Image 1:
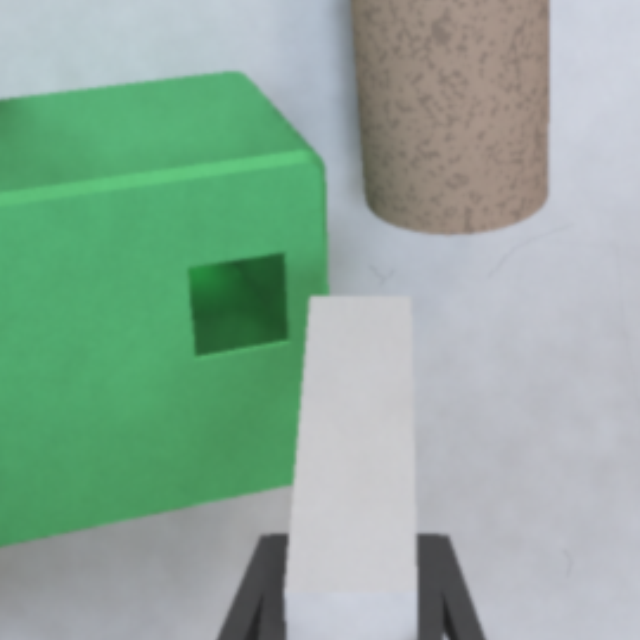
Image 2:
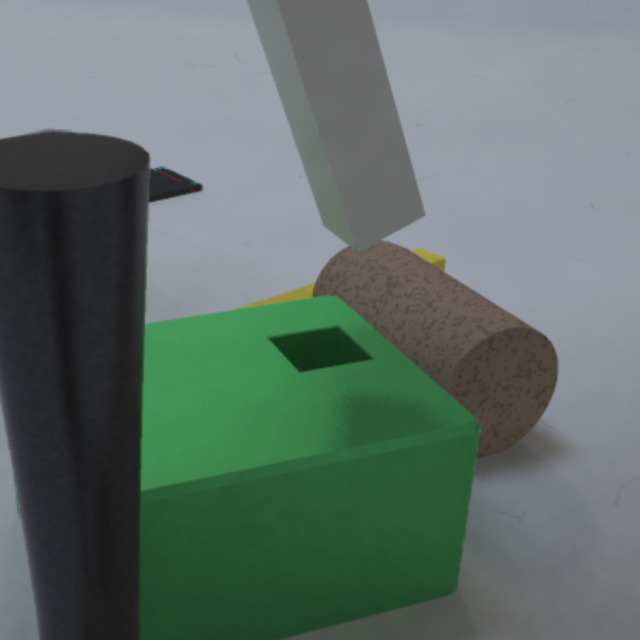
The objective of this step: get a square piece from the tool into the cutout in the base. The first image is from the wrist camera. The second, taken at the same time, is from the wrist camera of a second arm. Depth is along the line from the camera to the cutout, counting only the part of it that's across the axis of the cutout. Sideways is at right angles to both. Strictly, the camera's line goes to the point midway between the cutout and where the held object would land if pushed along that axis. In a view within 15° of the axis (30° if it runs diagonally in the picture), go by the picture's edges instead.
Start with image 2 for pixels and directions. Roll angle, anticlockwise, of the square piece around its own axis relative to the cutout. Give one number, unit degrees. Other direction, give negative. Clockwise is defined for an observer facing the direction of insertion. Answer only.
0

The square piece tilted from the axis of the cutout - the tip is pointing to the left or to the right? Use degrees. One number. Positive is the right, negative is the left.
19

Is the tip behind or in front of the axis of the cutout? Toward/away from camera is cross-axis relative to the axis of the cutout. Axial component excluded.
behind

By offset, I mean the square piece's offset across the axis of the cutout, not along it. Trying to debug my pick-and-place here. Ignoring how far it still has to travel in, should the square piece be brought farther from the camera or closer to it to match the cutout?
Closer

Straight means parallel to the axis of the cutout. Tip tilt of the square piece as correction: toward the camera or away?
As correction, the tip should be tilted 11° toward the camera.

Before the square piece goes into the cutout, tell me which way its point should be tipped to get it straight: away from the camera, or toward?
Toward

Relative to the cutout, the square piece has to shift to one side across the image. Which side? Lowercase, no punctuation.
left

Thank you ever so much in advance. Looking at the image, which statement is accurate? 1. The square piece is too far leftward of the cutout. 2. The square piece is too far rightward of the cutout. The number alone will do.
2
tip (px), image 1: (361, 340)
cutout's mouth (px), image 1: (240, 306)
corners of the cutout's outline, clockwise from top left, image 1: (189, 269), (285, 253), (288, 341), (196, 358)
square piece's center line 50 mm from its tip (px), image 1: (354, 568)
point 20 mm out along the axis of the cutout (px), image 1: (286, 373)
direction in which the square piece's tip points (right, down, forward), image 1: [-0.03, -0.61, 0.79]
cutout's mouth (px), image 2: (320, 347)
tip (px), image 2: (373, 220)
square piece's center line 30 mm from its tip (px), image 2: (322, 56)
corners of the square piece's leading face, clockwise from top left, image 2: (323, 226), (387, 191), (425, 215), (358, 252)
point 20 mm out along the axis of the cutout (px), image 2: (326, 238)
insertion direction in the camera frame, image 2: [-0.01, 0.86, 0.51]
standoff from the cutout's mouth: 21 mm
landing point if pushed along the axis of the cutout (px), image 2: (364, 331)
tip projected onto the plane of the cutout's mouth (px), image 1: (309, 273)

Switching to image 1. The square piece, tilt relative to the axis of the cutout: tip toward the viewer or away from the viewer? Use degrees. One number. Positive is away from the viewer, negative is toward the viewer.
11
